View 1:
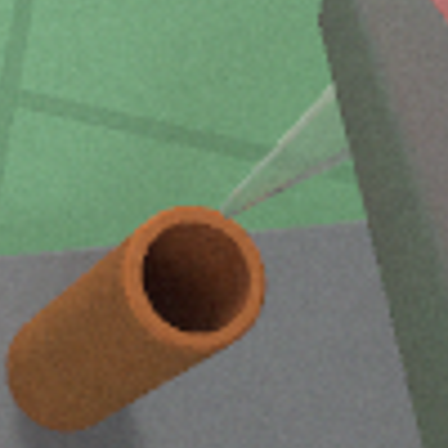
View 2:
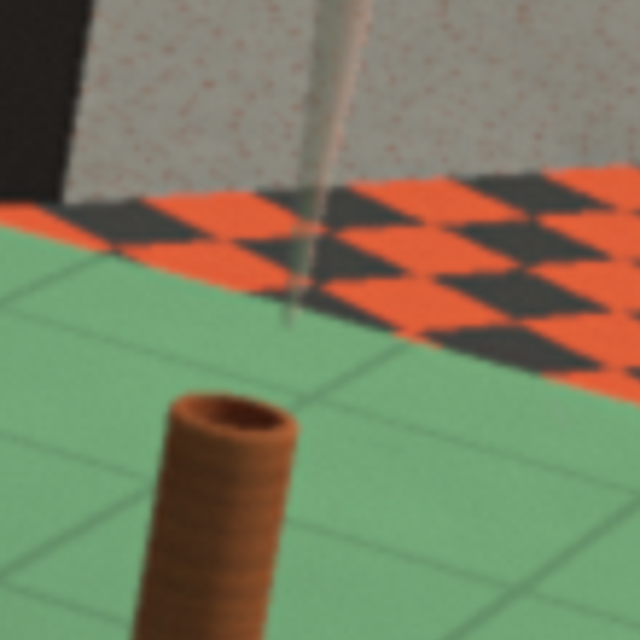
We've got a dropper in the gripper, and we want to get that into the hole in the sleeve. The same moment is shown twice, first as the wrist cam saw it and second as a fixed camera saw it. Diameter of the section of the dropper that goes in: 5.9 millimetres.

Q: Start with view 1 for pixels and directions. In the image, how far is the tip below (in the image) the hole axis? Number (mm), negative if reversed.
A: -3.5
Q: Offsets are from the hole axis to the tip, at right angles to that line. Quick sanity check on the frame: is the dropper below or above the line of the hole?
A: Above
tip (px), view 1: (225, 211)
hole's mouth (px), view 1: (196, 277)
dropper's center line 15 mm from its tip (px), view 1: (282, 168)
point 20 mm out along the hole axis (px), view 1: (265, 228)
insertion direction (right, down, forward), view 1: [-0.14, 0.36, 0.92]
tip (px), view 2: (288, 327)
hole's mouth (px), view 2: (234, 413)
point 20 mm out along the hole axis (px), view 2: (270, 201)
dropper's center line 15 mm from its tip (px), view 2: (315, 167)
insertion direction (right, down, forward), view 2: [-0.16, 0.97, 0.18]
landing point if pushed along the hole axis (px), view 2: (271, 422)
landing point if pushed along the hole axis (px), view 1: (196, 234)
